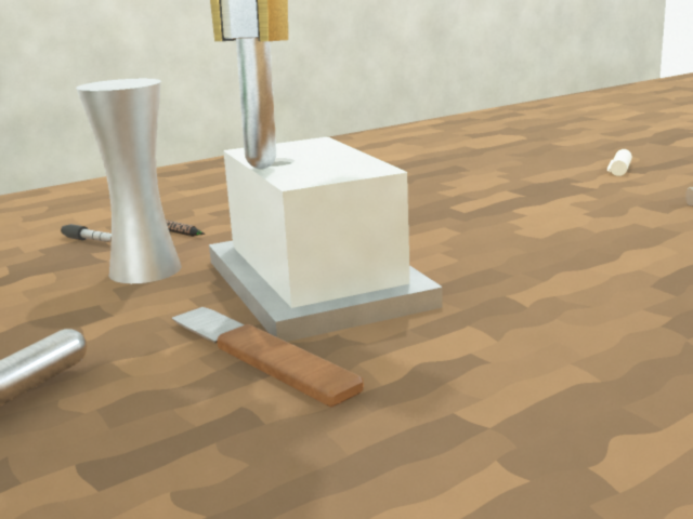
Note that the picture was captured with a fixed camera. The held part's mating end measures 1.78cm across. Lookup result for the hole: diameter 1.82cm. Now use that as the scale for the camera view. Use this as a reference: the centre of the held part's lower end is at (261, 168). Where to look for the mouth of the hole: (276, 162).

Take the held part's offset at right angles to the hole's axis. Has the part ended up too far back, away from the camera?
No
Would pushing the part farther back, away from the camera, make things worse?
No
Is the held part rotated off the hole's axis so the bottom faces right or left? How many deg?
Left, 1°
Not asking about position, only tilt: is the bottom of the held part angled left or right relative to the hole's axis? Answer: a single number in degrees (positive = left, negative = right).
+1
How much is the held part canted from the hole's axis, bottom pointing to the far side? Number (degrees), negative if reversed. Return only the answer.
-2
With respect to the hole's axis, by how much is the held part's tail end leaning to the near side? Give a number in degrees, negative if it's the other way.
-2
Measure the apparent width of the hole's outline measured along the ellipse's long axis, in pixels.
32 px
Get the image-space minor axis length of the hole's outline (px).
7 px
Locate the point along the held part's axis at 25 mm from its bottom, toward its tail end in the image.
(258, 123)
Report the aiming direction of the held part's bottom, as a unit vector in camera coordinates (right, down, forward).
[0.03, 0.95, 0.30]
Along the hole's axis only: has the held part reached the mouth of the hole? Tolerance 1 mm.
Yes
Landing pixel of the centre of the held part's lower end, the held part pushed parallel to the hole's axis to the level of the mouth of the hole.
(261, 169)
